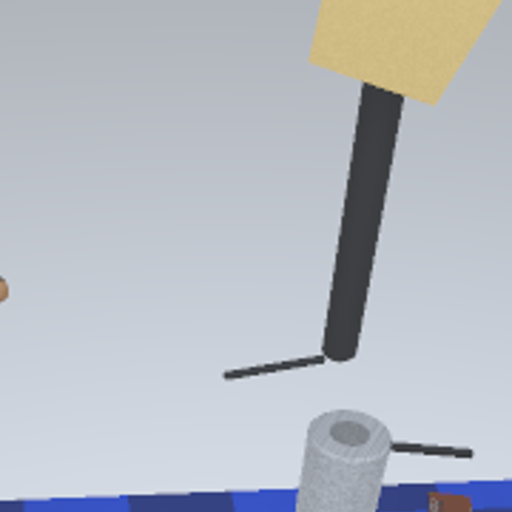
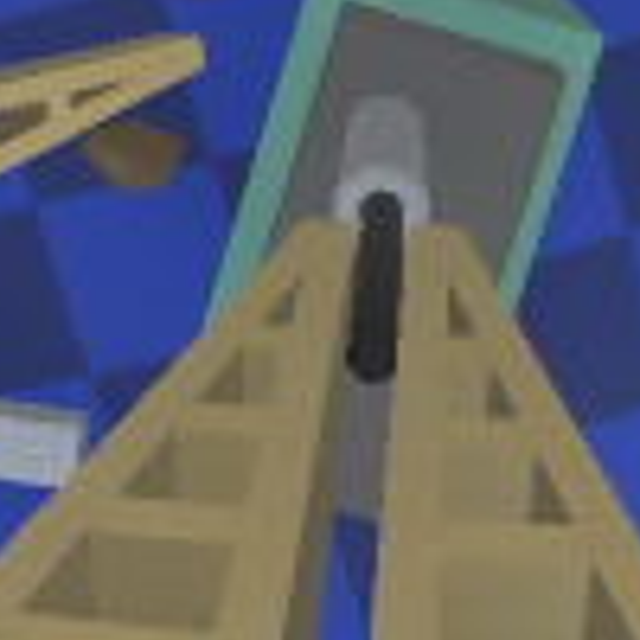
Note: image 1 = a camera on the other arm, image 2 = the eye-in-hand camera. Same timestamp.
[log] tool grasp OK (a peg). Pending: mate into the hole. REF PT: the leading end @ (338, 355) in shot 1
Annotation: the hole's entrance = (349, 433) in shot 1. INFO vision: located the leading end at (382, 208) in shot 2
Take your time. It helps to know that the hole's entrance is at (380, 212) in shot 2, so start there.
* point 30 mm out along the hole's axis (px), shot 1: (391, 217)
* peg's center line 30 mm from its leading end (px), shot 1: (380, 105)
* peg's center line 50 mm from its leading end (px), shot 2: (374, 350)
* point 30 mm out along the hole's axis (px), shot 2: (376, 281)
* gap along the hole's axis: 11.6 mm
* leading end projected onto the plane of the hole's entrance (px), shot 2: (383, 185)
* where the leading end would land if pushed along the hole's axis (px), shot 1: (326, 428)
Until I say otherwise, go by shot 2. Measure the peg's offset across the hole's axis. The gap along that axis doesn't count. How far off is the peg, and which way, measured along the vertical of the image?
3.2 mm toward the top
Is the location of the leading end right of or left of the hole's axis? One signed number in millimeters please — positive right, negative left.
0.3
